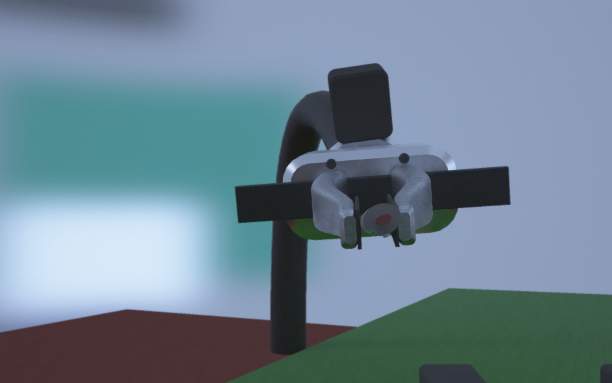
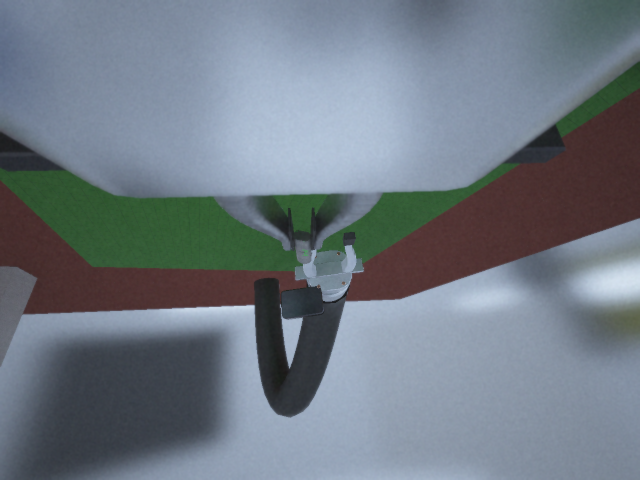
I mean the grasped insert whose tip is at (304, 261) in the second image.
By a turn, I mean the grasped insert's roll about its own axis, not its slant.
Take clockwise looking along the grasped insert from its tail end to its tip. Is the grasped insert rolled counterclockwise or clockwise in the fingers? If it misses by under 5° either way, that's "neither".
Clockwise
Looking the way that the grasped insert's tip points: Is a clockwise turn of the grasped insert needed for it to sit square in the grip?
No
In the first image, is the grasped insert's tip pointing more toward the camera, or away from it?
Toward
